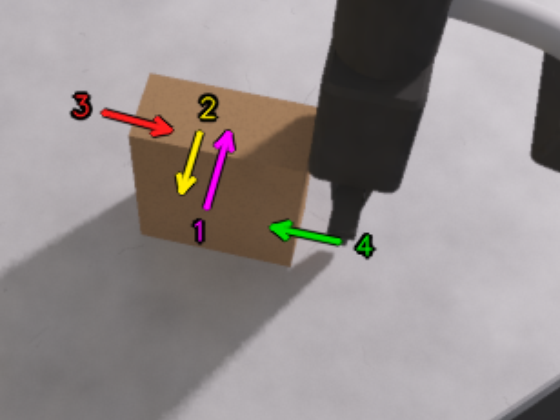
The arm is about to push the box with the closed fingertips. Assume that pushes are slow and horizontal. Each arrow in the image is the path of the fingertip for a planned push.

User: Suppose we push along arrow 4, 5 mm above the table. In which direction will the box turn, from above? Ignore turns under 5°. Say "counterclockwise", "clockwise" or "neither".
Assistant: neither
